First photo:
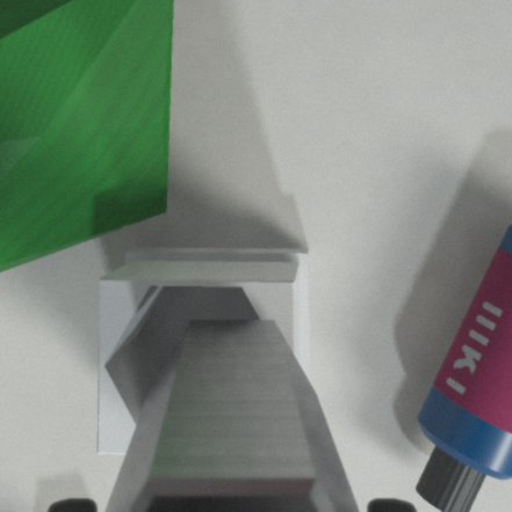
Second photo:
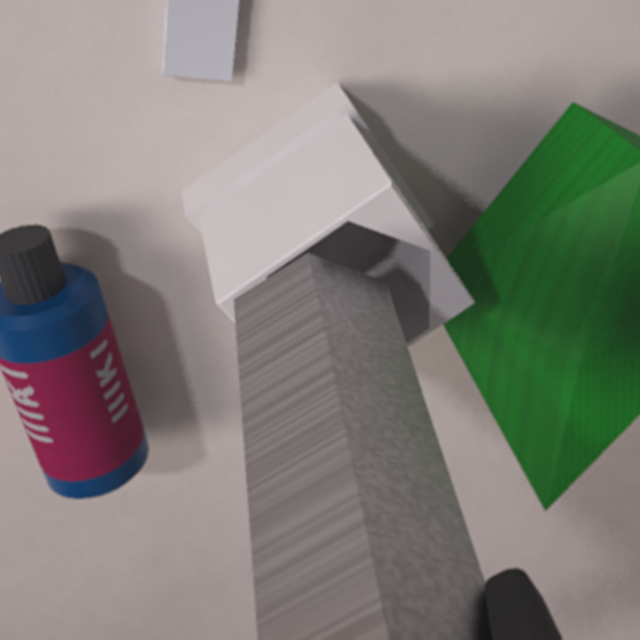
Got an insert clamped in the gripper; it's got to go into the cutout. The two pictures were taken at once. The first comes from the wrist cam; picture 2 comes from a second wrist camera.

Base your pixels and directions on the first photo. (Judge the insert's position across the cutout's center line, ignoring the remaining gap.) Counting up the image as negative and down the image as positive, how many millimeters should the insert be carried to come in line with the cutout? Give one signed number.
-4 mm
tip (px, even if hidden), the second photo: (312, 321)
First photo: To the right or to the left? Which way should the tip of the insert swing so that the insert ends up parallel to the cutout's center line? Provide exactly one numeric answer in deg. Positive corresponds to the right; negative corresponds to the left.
+5
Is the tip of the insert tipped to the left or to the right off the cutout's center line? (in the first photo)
left
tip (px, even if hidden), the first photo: (232, 392)
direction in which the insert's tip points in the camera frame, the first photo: [0.00, 0.07, 1.00]
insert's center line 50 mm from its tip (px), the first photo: (232, 485)
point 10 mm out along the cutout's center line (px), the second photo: (365, 333)
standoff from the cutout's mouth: 3 mm
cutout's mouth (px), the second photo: (352, 303)
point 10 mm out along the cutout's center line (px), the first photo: (188, 379)
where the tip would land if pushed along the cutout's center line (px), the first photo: (233, 388)
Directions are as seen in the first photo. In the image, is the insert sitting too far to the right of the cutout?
Yes
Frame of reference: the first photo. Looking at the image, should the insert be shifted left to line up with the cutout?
Yes
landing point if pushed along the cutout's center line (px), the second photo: (309, 312)
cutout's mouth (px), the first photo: (195, 367)
